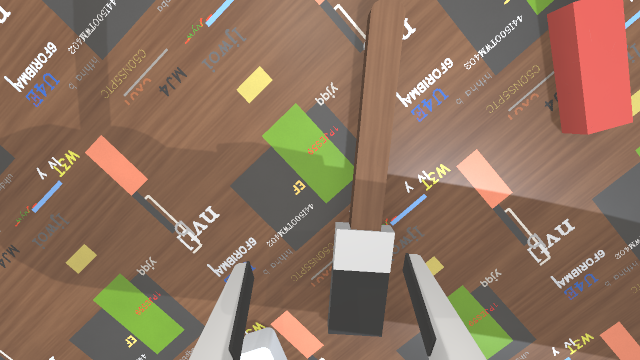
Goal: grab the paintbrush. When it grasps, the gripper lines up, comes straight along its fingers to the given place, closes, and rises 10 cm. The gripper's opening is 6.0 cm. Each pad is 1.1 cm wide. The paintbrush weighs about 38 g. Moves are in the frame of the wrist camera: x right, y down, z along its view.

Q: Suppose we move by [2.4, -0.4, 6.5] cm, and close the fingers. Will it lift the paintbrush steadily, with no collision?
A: Yes.
